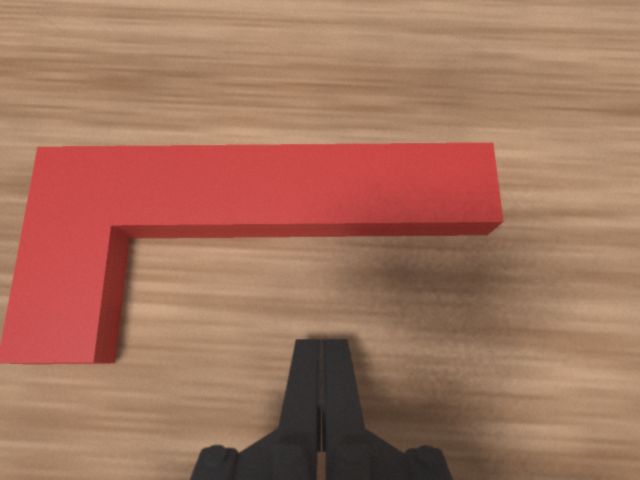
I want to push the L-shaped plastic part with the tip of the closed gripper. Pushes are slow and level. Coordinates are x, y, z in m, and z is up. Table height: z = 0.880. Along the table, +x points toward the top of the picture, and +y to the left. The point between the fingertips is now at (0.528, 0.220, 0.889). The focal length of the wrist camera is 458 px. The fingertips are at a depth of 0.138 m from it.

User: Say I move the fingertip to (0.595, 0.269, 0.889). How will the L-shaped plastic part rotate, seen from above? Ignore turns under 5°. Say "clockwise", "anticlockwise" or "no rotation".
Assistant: no rotation
